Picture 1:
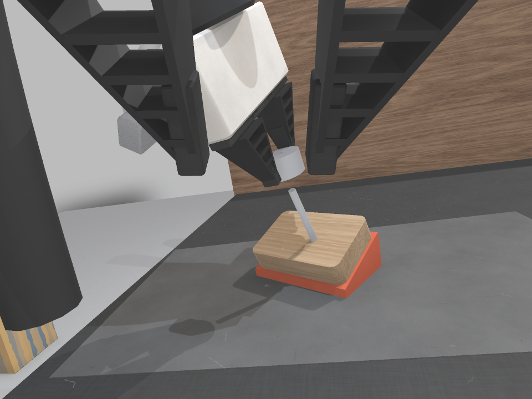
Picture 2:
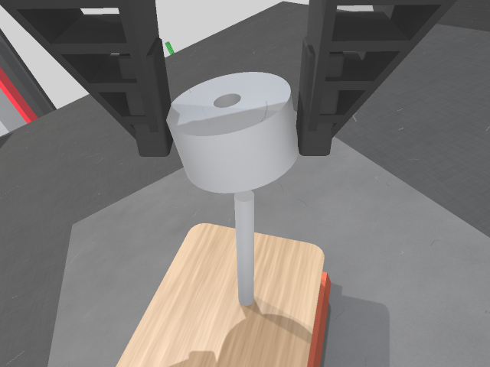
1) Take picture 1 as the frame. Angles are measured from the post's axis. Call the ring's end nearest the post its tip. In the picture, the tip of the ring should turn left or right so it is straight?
right

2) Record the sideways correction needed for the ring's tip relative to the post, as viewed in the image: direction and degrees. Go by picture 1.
Right, 6°

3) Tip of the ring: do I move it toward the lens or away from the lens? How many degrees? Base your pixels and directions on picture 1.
Away from the lens, 9°

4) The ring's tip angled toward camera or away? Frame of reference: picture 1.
toward

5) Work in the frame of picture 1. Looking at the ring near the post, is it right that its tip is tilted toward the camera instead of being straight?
Yes
